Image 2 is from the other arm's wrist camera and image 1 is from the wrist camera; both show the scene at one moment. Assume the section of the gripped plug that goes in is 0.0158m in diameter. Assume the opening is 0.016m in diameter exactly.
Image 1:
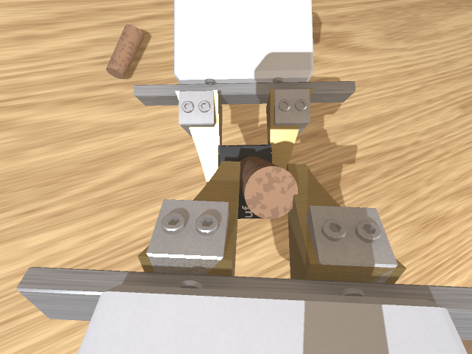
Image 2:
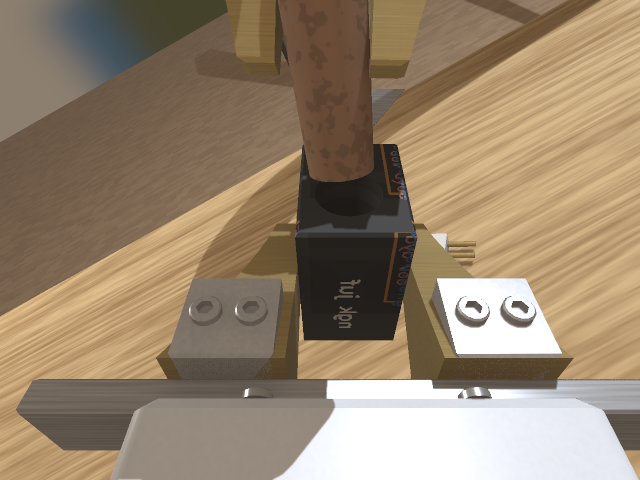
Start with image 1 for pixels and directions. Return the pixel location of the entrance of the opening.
(247, 173)
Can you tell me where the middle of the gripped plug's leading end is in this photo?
(251, 172)
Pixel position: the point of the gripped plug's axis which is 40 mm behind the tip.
(270, 191)
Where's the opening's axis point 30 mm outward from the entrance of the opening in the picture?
(248, 162)
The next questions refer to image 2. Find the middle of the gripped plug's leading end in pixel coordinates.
(341, 169)
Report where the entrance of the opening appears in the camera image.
(348, 192)
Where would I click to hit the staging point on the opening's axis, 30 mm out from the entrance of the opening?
(355, 62)
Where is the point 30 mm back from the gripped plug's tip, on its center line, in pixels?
(324, 15)
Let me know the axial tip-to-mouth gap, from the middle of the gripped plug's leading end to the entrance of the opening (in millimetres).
6 mm
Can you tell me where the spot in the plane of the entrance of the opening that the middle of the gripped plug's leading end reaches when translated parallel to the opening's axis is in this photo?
(340, 191)
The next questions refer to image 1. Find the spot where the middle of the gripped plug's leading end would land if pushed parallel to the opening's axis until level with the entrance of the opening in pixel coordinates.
(251, 173)
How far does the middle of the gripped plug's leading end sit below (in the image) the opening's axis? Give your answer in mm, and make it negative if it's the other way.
0
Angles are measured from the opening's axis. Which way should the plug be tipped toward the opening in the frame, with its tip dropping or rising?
dropping
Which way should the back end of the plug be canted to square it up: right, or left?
It should be canted left.
